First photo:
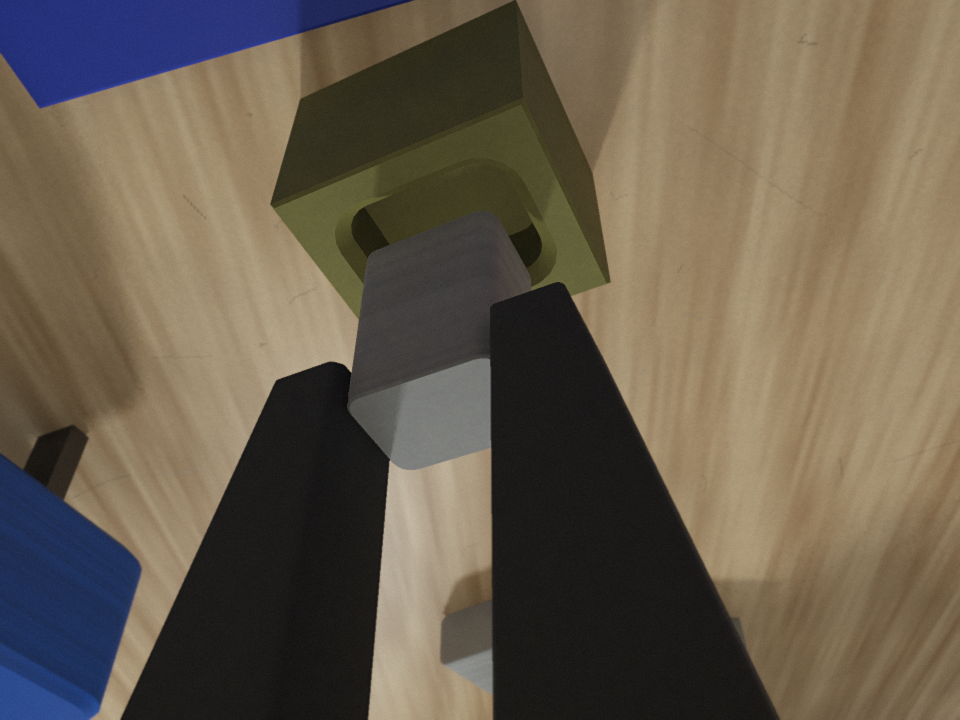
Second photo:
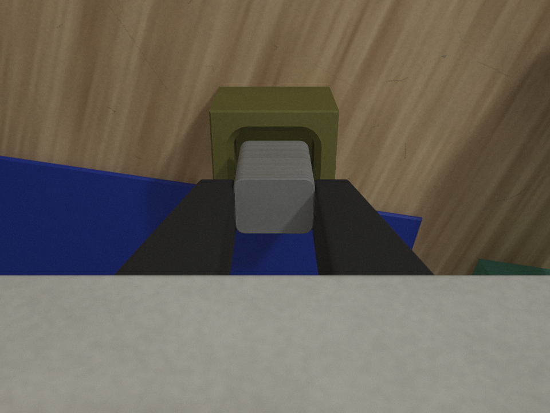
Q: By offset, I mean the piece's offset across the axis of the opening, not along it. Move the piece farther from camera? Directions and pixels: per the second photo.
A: Yes

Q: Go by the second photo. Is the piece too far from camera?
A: No
